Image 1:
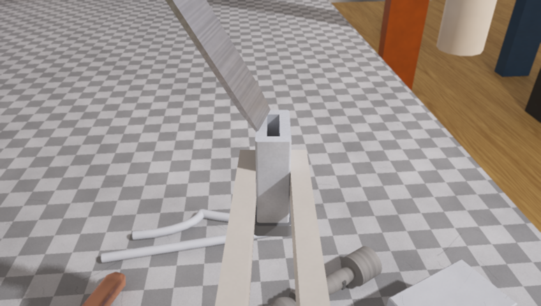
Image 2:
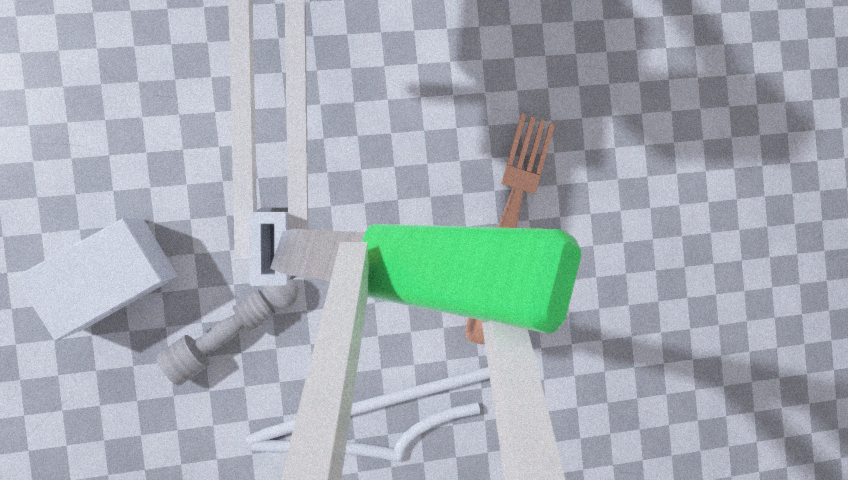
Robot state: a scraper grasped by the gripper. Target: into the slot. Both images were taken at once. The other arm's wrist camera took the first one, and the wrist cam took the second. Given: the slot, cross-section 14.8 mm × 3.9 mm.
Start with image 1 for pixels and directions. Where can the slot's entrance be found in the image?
(273, 124)
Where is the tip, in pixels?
(263, 120)
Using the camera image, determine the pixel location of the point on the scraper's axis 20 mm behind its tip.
(228, 65)
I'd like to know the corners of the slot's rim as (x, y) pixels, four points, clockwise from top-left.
(267, 114), (279, 114), (279, 136), (266, 136)
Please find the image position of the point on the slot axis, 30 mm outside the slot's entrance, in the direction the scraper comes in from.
(273, 25)
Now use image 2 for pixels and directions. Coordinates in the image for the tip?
(277, 250)
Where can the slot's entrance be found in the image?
(267, 248)
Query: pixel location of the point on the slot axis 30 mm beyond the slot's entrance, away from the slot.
(255, 256)
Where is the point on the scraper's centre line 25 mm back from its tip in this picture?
(319, 254)
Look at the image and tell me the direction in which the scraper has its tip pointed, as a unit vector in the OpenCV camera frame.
[-0.61, -0.04, 0.79]
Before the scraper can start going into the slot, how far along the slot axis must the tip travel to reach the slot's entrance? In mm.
1 mm
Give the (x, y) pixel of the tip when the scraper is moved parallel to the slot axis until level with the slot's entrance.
(278, 249)
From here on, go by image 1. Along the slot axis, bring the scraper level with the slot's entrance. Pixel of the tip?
(263, 124)
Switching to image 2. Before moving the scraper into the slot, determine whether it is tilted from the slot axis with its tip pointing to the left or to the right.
Left
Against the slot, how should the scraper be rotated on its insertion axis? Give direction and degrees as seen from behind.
Anticlockwise 21°
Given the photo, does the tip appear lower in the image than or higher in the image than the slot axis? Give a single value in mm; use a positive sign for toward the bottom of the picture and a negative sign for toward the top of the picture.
0
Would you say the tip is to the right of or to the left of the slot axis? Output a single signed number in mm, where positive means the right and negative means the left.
3
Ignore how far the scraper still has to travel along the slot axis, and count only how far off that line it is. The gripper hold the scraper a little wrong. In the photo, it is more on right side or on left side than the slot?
Right side
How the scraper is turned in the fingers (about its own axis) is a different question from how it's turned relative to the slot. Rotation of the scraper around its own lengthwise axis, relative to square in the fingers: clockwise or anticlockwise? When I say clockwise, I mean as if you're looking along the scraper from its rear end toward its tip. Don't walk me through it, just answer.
Clockwise
